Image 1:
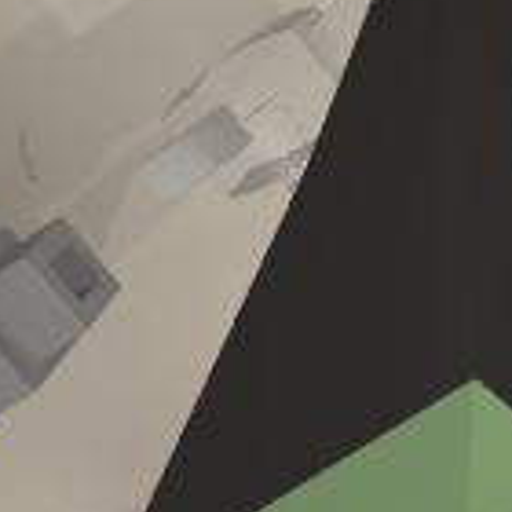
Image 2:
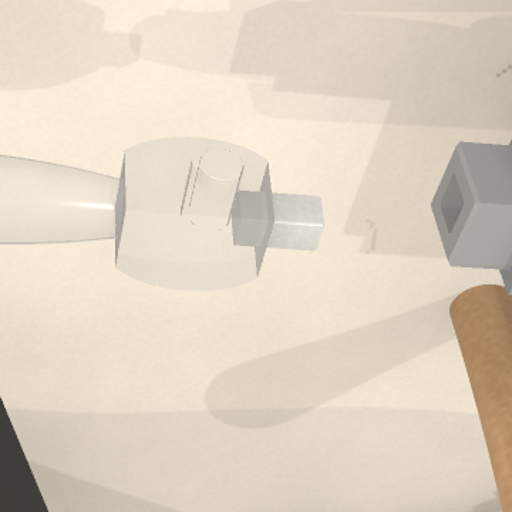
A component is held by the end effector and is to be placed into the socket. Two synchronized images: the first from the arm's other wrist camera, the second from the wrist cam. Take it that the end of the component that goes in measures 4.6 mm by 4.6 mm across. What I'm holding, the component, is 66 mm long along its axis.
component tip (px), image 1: [160, 178]
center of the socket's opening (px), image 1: [75, 272]
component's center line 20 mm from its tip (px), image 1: [316, 68]
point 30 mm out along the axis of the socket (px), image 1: [306, 126]
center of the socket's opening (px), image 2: [451, 203]
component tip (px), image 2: [318, 223]
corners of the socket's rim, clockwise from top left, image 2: [454, 171], [464, 203], [449, 236], [439, 204]
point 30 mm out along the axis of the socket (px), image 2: [188, 185]
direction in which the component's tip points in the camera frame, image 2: [1.00, 0.07, 0.06]
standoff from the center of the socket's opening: 15 mm
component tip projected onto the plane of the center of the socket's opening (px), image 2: [443, 232]
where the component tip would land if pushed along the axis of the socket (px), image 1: [48, 249]
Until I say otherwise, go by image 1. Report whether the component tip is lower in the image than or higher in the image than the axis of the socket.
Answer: higher
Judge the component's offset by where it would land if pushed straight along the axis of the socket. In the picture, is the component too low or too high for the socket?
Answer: It's too high in the picture.
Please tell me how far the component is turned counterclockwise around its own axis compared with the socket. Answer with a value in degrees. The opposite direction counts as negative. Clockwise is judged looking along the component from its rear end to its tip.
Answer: -3
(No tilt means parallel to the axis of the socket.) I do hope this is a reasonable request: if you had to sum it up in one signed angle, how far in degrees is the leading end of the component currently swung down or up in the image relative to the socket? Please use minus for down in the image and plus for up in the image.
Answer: -2°
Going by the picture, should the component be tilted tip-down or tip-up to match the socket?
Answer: tip-up
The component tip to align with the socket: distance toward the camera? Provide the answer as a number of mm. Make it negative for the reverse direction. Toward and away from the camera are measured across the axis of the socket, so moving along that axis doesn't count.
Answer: -1
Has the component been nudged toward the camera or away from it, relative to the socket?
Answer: Toward it
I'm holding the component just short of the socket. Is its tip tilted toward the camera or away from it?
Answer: Toward the camera.
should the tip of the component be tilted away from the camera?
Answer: yes
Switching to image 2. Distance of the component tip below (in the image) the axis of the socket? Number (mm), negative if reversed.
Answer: 3
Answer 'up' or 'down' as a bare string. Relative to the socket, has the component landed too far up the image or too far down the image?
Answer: down
